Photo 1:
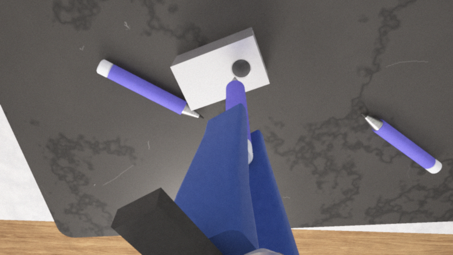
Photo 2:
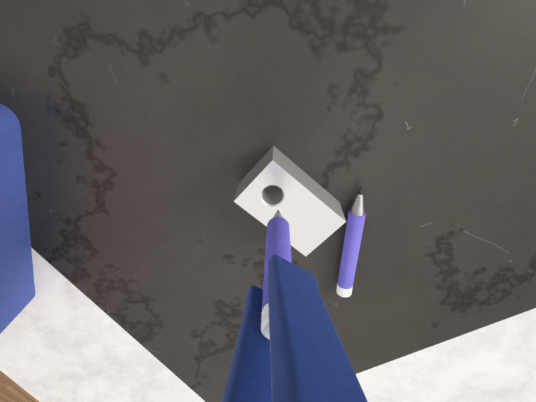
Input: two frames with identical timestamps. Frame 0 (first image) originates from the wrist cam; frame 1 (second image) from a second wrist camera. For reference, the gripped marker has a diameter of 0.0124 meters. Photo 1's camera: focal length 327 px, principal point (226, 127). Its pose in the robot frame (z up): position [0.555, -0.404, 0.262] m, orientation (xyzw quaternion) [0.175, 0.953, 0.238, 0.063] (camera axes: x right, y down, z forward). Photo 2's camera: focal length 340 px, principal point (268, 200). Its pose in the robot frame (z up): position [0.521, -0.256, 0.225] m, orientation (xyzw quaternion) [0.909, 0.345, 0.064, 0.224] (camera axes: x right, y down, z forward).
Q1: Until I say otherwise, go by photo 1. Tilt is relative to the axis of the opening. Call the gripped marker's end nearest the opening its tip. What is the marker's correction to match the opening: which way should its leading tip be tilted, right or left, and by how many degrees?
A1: Right, 2.0 degrees

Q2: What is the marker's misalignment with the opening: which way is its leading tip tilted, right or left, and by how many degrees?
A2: Left, 2.0 degrees
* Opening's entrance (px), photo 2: (272, 195)
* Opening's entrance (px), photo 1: (241, 68)
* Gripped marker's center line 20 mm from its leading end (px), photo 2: (278, 227)

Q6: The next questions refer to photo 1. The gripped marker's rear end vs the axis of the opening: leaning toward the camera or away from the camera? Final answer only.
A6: Away

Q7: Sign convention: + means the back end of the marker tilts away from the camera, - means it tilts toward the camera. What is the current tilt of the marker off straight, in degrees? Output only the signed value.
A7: +1.8
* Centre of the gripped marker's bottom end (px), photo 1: (234, 77)
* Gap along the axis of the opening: 14.4 mm
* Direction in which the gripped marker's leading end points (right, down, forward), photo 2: [0.03, -0.41, 0.91]
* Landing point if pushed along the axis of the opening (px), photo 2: (278, 200)
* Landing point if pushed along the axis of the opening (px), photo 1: (234, 71)
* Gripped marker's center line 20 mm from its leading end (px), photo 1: (235, 89)
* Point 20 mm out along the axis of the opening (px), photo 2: (271, 210)
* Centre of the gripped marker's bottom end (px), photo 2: (278, 211)
